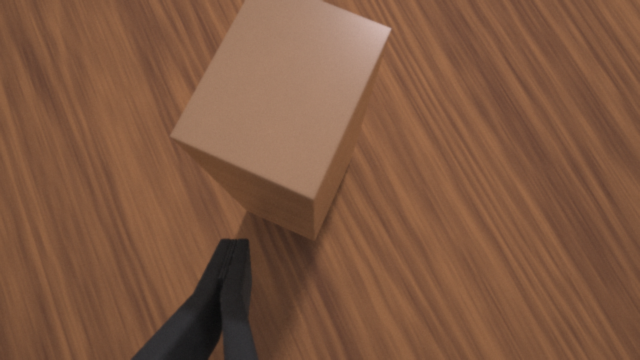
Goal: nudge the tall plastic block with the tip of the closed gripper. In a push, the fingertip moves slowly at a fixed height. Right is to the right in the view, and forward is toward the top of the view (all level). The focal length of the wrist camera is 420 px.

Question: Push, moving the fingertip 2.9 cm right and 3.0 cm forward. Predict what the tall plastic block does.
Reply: It slides, and turns counterclockwise by about 30° (seen from above).

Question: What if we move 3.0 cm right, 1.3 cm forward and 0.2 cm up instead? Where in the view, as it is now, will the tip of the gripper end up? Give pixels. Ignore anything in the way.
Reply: (323, 224)

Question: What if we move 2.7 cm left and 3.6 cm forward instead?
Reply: (167, 161)

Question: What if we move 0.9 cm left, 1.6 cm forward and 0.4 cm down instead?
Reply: (214, 218)

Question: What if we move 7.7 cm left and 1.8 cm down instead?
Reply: (44, 263)

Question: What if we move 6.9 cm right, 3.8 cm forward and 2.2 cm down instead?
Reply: (415, 170)
